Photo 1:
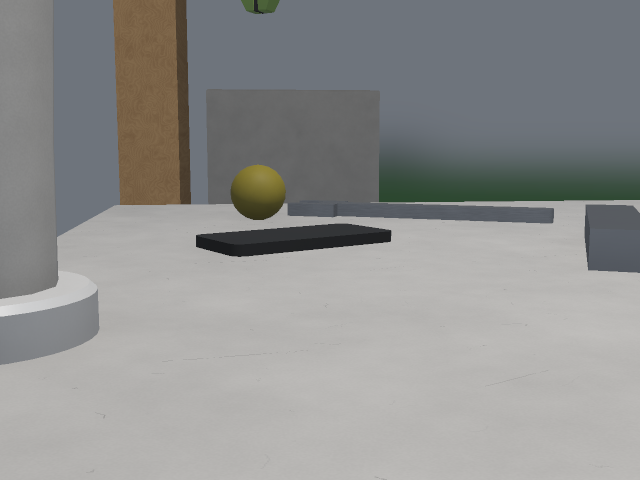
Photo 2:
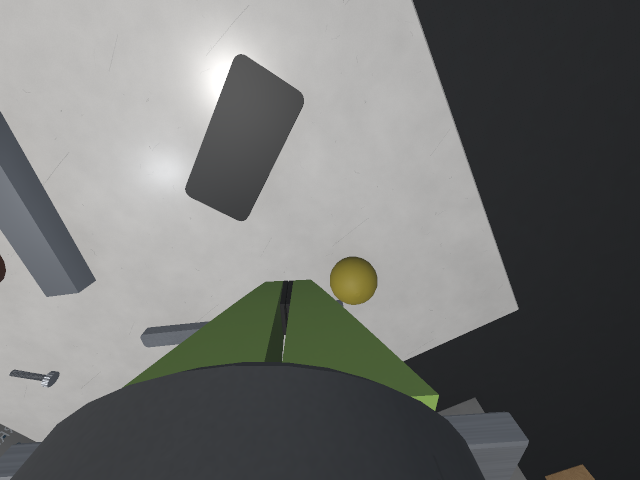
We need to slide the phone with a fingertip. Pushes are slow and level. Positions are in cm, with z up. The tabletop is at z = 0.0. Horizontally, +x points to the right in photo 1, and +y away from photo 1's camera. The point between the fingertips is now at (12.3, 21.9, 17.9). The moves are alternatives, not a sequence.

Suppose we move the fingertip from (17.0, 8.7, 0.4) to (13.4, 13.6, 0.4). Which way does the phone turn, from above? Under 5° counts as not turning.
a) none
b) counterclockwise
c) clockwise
c

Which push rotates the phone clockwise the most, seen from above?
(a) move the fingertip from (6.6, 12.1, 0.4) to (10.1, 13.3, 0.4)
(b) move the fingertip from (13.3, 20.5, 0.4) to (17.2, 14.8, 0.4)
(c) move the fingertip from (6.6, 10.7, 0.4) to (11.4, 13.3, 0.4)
(b)

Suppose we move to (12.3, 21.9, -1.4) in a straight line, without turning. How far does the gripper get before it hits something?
About 18.0 cm
